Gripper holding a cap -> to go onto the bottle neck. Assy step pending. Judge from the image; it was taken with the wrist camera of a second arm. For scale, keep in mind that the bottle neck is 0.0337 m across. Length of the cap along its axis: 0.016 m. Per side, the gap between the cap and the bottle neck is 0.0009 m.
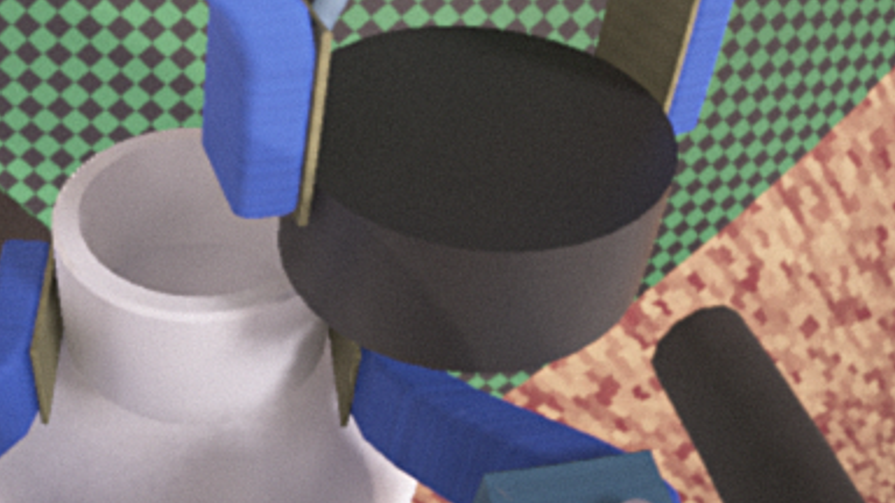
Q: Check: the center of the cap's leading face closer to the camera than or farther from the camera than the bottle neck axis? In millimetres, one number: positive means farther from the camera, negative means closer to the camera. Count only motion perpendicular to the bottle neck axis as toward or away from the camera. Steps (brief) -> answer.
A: Leading end at (462, 238), bottle neck at (197, 210)
Gap along the axis ≈ 3.8 mm
Pushed straight on, it lands at (456, 262)
Its miss has a component of 26.6 px closer to the camera
Scale that way ≈ 6.02 px/mm
Offset = 26.6 / 6.02 = 4.4 mm
So: -4.4
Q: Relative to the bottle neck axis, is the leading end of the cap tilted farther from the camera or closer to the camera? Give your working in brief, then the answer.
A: Leading end at (462, 238)
10 mm back along its center line: (475, 165)
If it were straight, that would be at (478, 167)
The difference has a component of 2.8 px farther from the camera
At about 6.1 px/mm, that's 2.8 / 6.1 = 0.5 mm
Its rear end leans asin(0.5 / 10) = 3° that way, so its leading end points closer to the camera
So: Closer
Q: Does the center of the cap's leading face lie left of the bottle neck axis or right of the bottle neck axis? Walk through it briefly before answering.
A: Leading end at (462, 238), bottle neck at (197, 210)
Gap along the axis ≈ 3.8 mm
Pushed straight on, it lands at (456, 262)
Its miss has a component of 265.5 px right
Scale that way ≈ 8.89 px/mm
Offset = 265.5 / 8.89 = 29.9 mm
So: Right
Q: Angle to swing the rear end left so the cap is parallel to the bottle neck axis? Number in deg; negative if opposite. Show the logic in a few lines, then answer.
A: Leading end at (462, 238)
10 mm back along its center line: (475, 165)
If it were straight, that would be at (478, 167)
The difference has a component of 2.5 px left
At about 9.54 px/mm, that's 2.5 / 9.54 = 0.3 mm
Its rear end leans asin(0.3 / 10) = 2° that way, so its leading end points right
So: -2
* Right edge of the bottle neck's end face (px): (336, 226)
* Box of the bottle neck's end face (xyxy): [57, 128, 336, 312]
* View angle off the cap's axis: 50°
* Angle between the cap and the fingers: 3°
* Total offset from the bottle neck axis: 30.2 mm
